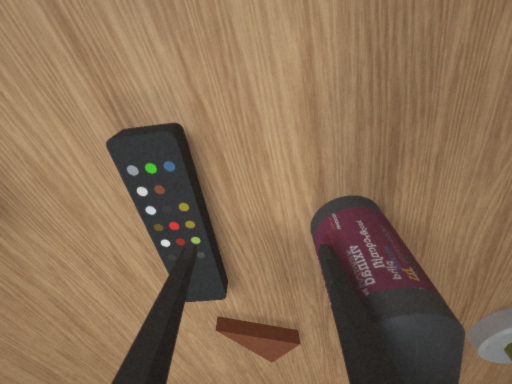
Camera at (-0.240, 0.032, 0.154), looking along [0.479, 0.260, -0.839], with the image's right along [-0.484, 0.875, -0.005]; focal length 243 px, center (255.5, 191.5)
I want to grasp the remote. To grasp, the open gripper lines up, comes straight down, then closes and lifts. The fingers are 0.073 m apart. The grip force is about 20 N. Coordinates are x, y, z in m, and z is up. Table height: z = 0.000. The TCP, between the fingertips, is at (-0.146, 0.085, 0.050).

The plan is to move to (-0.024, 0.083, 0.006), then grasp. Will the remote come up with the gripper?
No.

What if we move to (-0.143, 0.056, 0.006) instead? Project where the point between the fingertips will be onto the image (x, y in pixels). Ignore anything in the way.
(220, 193)

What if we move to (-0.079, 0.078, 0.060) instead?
(201, 315)
